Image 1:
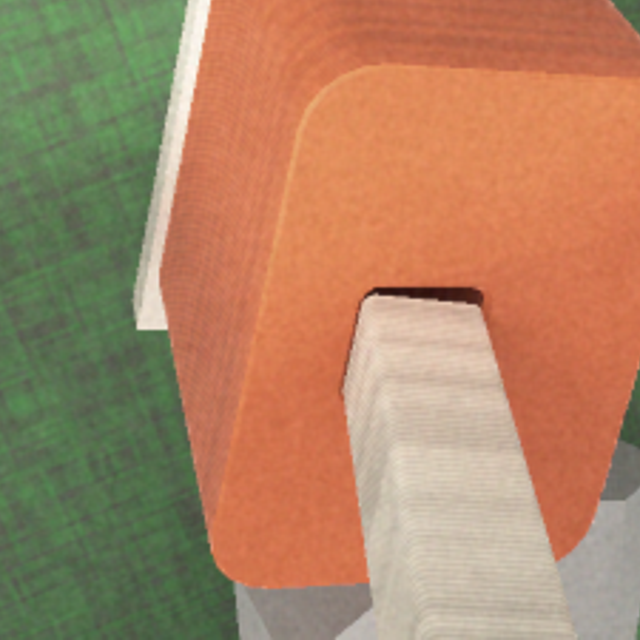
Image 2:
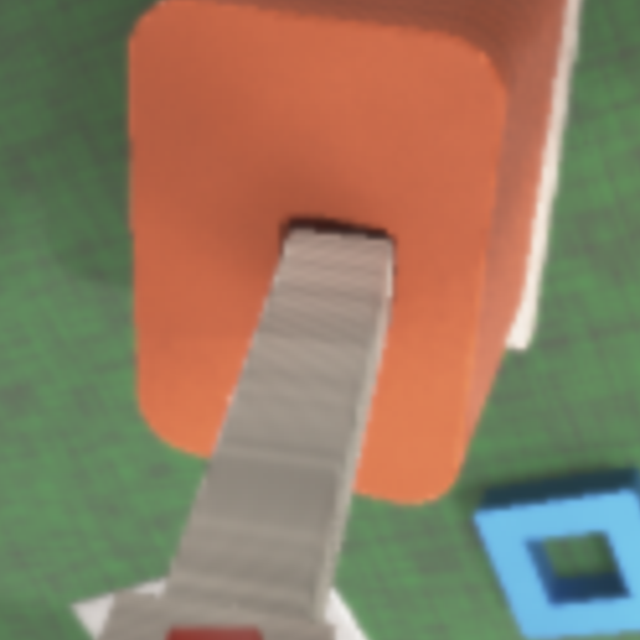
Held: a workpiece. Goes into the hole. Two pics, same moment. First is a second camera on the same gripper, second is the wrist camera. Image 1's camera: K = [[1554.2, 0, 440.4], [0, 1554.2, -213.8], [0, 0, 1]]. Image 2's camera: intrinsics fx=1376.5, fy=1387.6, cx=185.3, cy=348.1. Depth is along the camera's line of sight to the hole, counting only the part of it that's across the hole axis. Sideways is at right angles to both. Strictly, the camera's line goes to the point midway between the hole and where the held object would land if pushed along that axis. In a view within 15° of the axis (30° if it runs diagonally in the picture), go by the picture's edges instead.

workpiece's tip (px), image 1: (412, 352)
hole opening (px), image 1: (416, 346)
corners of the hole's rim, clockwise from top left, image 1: (368, 291), (489, 292), (461, 398), (342, 400)
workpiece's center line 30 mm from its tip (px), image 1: (466, 605)
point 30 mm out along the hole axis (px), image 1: (523, 604)
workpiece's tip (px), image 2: (338, 281)
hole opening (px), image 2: (335, 274)
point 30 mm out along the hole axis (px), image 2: (240, 427)
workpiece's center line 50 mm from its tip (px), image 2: (245, 611)
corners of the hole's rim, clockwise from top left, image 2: (285, 216), (393, 235), (384, 332), (281, 311)
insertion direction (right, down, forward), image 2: [0.37, -0.50, 0.78]
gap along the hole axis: 1.1 mm
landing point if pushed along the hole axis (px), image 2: (341, 277)
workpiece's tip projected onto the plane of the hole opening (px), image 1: (409, 345)
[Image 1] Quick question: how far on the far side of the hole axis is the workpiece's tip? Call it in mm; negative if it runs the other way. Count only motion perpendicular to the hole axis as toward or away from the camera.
-0.5
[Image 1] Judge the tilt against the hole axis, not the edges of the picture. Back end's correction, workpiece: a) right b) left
a
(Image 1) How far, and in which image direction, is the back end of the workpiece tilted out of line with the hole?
6° to the left
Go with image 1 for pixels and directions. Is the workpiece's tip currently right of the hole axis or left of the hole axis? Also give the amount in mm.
left, 0.5 mm
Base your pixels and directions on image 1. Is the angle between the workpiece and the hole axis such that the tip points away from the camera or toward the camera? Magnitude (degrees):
away, 6°
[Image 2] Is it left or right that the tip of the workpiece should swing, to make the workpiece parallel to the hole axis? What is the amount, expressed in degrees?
right, 8°
